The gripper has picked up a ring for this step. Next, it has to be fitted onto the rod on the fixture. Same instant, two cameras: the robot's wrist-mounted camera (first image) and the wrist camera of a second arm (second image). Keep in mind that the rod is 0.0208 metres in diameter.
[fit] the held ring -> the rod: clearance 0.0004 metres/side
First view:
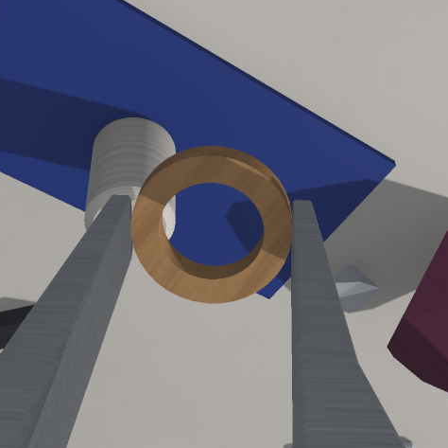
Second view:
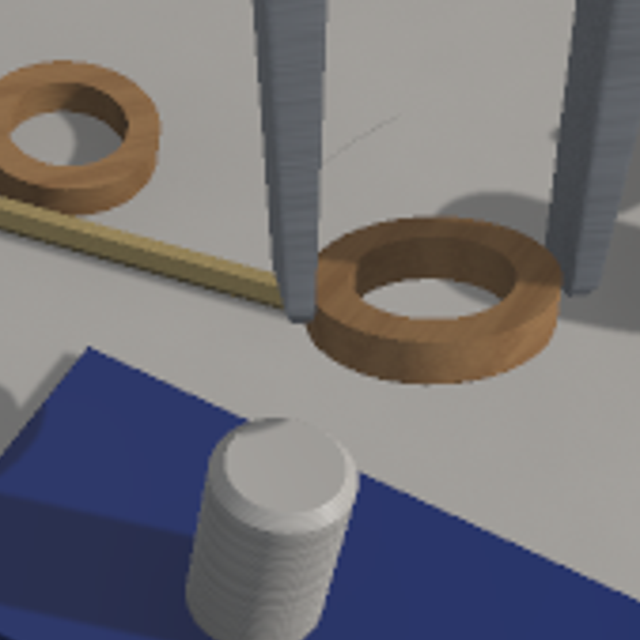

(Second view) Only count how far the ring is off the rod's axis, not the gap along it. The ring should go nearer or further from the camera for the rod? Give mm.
Nearer, 18.6 mm.
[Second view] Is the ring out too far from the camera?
Yes
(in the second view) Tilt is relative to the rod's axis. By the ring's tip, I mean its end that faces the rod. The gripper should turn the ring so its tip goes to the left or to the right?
So the tip goes to the left.
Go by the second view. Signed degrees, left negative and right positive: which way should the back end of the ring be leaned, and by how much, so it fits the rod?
+10°
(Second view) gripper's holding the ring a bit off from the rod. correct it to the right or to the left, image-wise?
to the left
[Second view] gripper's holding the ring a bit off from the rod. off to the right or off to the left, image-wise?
to the right
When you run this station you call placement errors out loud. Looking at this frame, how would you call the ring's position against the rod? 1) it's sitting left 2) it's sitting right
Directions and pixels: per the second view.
2
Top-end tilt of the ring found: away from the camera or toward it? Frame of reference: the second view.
The top end is tilted 13° away from the camera.
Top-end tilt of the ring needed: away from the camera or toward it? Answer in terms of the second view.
The top end needs tilting 13° toward the camera.
